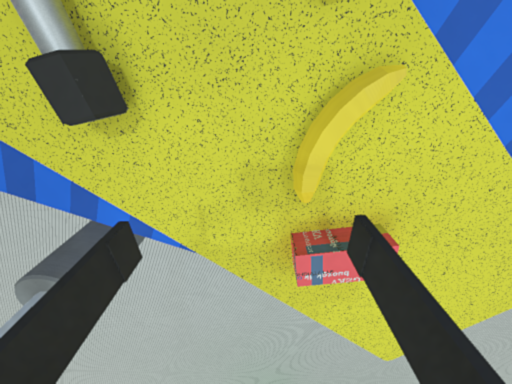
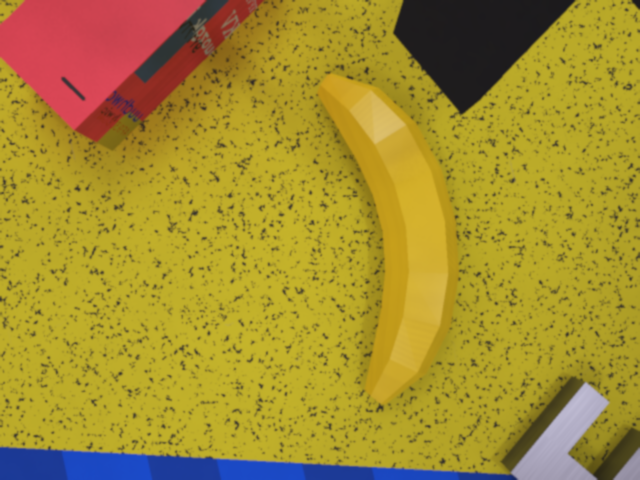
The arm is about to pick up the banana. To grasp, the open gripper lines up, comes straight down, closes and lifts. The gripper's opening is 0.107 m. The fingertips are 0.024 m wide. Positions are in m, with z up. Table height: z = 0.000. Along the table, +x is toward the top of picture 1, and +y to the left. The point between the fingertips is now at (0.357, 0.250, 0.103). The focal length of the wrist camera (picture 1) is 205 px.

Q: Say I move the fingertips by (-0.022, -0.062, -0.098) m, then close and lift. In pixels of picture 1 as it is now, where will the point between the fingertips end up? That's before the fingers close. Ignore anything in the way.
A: (313, 188)

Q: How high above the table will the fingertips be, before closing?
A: 0.005 m

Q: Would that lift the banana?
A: Yes.

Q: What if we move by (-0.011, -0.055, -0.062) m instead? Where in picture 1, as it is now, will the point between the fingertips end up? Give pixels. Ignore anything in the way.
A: (317, 196)

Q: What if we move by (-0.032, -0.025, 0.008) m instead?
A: (288, 294)

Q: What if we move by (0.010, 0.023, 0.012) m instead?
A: (185, 237)
